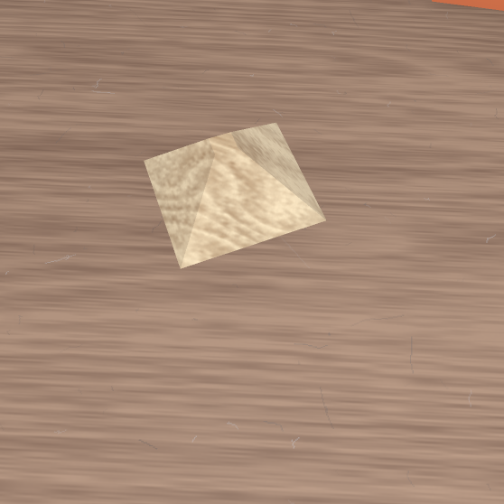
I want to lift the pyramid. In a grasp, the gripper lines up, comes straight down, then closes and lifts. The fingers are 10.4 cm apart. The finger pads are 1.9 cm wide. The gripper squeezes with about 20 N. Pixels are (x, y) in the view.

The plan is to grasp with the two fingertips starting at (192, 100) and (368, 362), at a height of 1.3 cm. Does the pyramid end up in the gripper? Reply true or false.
false
